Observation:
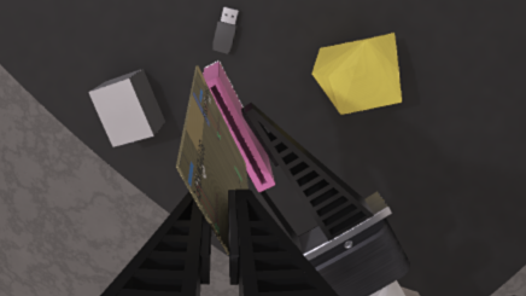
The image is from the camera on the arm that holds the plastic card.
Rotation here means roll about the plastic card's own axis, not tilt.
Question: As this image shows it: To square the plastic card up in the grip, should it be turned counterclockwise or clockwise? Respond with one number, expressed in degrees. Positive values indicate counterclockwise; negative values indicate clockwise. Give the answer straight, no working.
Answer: -24
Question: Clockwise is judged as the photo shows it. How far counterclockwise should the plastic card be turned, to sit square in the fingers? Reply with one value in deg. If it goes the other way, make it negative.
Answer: -24
